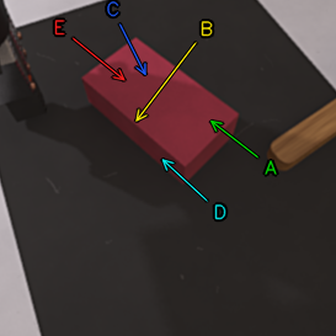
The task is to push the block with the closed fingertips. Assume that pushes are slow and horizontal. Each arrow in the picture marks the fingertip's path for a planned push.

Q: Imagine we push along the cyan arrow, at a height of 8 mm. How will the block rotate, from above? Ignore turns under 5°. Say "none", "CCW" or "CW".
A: CW
